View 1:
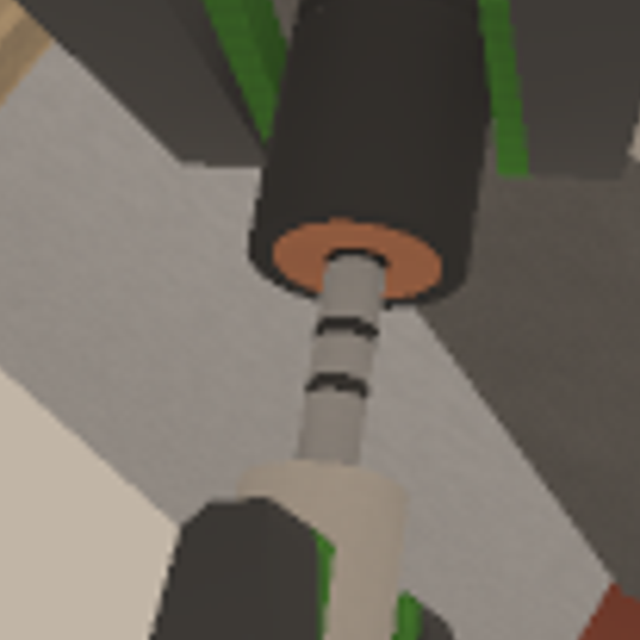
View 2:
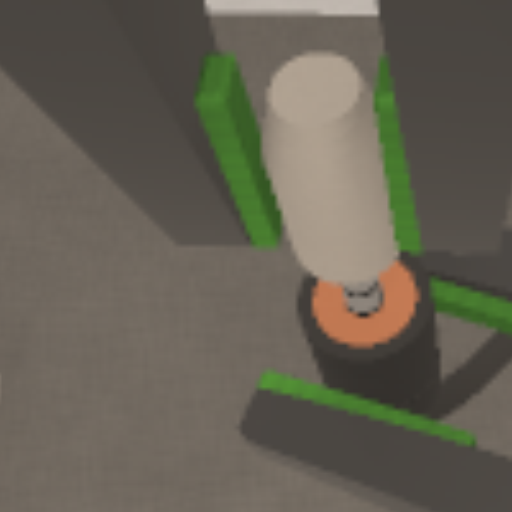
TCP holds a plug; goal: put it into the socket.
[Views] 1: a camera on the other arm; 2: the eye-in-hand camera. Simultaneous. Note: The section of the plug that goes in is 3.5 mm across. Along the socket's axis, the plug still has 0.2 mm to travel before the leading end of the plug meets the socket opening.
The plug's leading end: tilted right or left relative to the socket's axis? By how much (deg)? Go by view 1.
0°

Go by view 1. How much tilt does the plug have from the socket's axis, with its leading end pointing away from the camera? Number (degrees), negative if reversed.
0

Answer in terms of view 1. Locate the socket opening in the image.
[357, 261]

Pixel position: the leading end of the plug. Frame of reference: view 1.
[356, 264]

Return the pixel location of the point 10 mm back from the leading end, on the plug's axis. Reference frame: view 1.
[332, 422]

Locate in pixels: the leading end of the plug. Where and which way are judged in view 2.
[364, 298]

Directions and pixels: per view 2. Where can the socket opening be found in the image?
[364, 298]

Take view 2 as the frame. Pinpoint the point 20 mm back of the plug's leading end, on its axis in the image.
[341, 202]

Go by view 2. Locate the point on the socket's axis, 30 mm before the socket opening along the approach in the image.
[327, 143]

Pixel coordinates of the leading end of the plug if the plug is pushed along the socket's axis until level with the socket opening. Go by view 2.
[364, 298]

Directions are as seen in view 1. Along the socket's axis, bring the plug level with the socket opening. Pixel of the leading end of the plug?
[357, 261]

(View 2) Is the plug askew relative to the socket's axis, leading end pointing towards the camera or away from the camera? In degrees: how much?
0°
